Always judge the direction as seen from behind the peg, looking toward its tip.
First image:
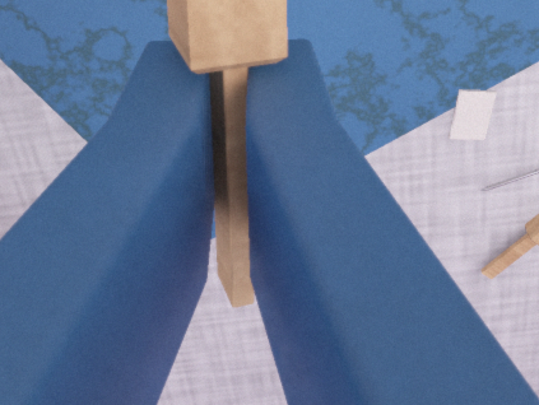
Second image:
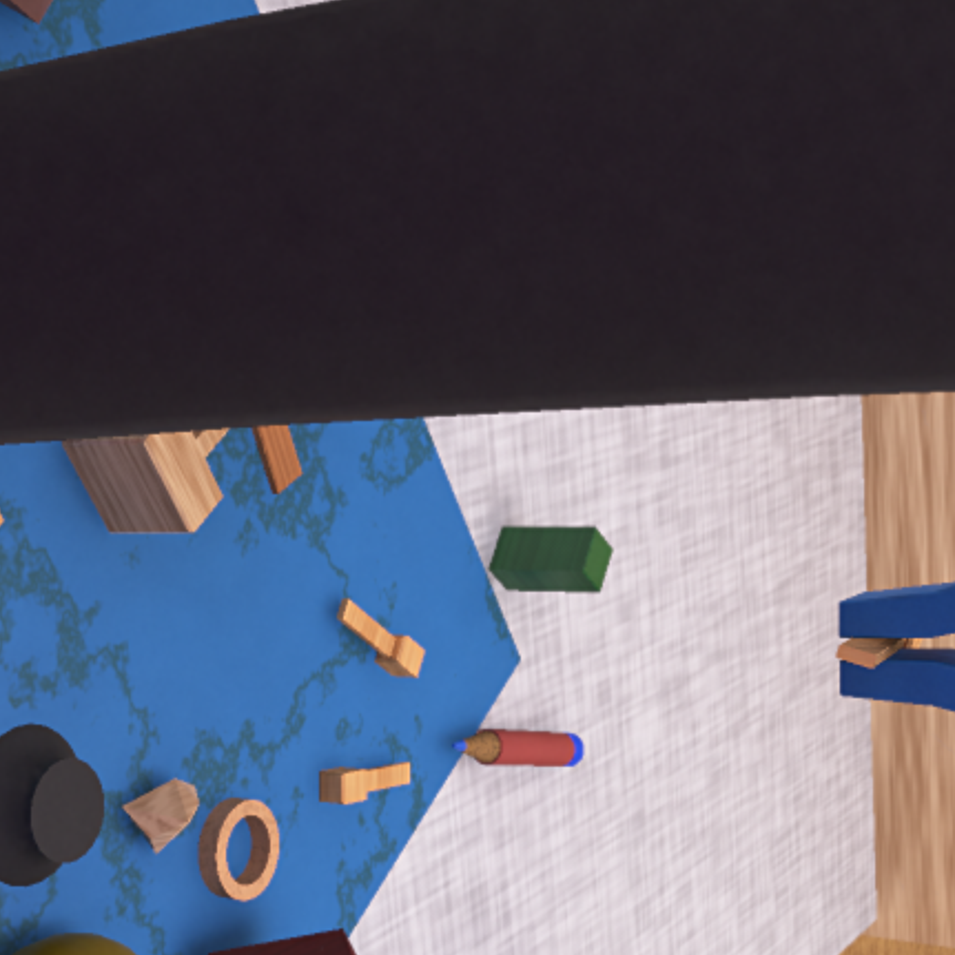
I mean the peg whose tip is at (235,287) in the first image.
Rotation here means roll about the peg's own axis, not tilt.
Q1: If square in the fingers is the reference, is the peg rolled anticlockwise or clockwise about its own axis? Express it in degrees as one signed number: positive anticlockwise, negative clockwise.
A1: 18.1

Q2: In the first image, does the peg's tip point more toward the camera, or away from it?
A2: Away
